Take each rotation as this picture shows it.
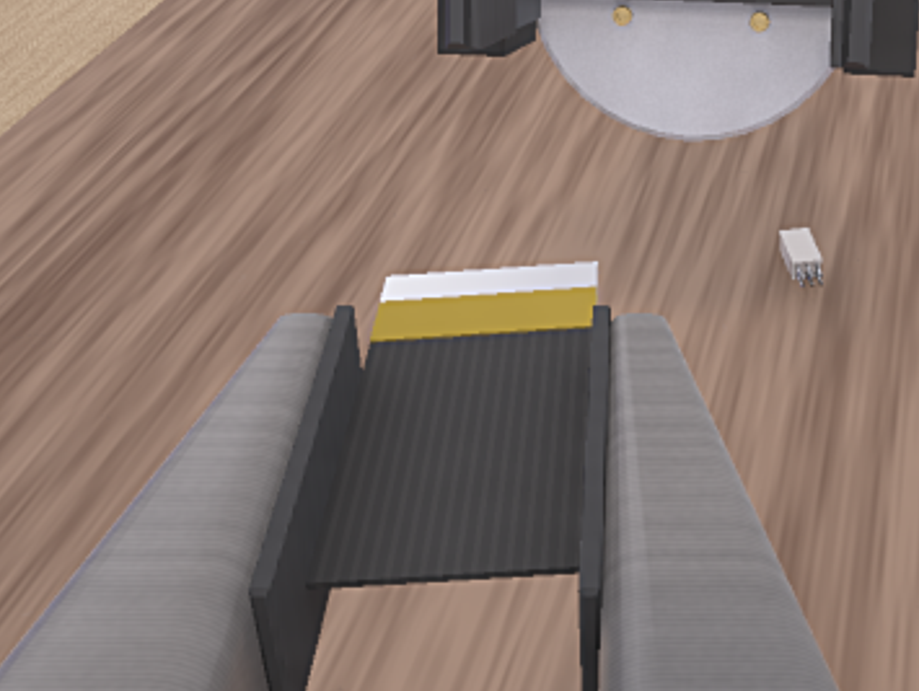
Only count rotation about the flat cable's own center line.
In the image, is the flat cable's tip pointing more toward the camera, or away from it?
away
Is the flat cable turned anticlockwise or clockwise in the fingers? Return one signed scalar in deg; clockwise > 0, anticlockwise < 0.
-5
